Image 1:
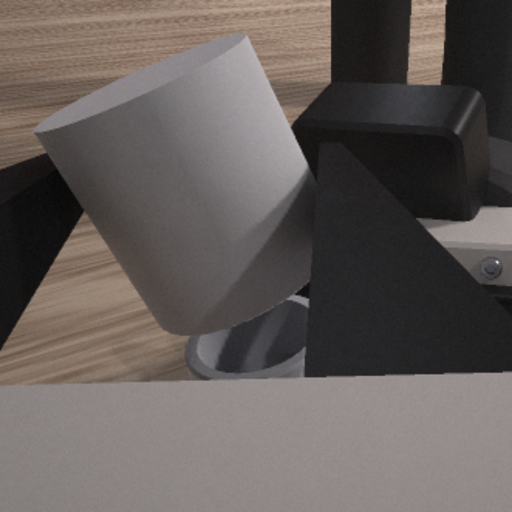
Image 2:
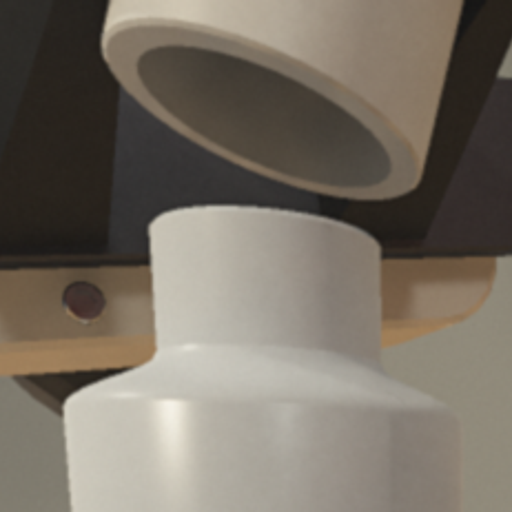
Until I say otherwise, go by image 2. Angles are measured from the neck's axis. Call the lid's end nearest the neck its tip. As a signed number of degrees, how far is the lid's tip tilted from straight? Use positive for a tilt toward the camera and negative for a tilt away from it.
+3°
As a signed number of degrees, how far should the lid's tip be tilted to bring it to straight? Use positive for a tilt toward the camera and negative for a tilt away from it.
-3°
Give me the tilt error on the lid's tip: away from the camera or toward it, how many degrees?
Toward the camera, 3°
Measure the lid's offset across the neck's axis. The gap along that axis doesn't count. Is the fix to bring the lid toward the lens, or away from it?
Away from the lens, 2.5 mm.
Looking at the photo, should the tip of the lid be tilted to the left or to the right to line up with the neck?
To the right.
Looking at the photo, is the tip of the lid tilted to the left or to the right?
To the left.
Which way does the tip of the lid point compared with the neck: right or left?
Left
